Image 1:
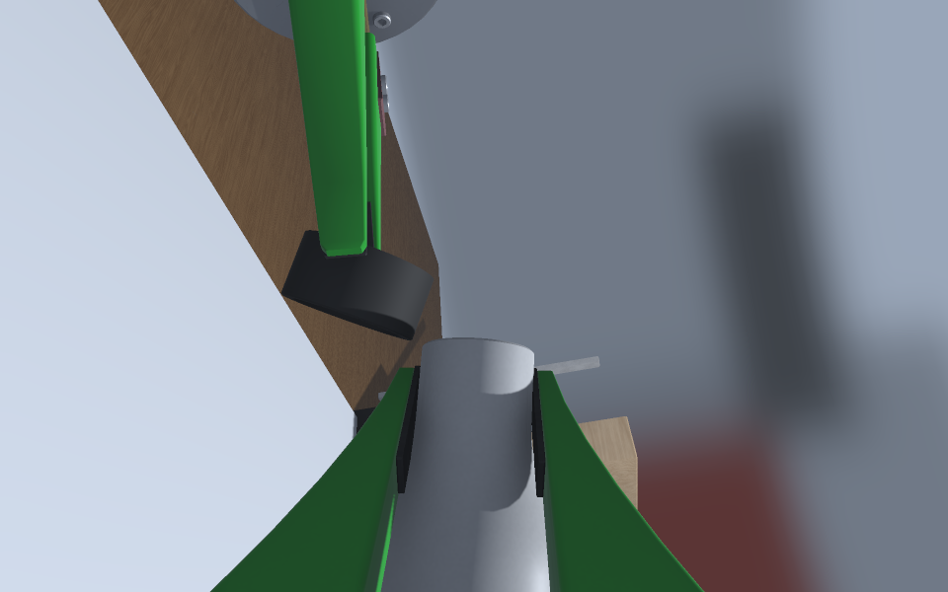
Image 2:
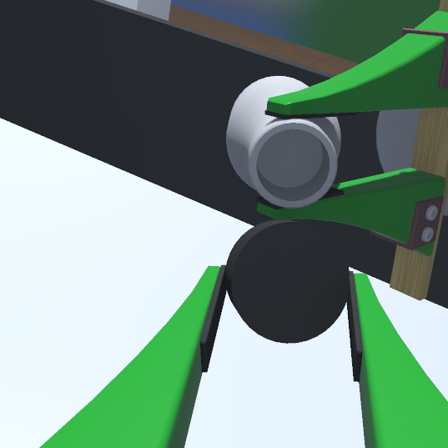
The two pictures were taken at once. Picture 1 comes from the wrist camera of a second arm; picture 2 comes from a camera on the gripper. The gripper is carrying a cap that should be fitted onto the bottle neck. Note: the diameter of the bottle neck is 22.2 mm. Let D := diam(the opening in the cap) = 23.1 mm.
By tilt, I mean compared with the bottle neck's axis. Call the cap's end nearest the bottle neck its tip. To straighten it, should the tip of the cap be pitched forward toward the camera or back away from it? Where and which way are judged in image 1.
The tip should be pitched forward toward the camera.
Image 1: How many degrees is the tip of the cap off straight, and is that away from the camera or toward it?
9°, away from the camera
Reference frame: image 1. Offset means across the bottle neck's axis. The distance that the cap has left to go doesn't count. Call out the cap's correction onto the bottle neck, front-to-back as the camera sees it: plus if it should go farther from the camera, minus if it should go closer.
-4.3 mm
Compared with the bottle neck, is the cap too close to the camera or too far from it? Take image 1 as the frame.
Too far
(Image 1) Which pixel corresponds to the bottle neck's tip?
[478, 349]
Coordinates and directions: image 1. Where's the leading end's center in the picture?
[347, 318]
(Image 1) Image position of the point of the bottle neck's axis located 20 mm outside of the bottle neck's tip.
[484, 254]
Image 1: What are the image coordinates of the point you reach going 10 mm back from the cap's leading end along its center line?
[364, 272]
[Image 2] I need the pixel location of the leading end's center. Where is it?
[279, 274]
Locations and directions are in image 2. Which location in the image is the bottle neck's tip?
[293, 165]
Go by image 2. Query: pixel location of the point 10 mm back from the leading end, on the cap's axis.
[288, 280]
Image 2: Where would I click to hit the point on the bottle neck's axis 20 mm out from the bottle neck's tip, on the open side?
[300, 184]
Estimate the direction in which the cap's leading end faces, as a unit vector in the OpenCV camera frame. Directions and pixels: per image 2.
[-0.18, -0.01, 0.98]
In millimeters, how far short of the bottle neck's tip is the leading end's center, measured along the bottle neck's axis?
5.0 mm
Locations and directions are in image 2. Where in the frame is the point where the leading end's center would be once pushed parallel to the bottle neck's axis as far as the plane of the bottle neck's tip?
[278, 267]
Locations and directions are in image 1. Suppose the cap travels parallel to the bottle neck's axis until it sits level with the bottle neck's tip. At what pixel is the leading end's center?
[344, 342]
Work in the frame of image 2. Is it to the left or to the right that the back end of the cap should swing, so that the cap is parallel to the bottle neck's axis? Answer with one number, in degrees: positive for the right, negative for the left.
-12
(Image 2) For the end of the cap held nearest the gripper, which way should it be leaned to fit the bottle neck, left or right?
left
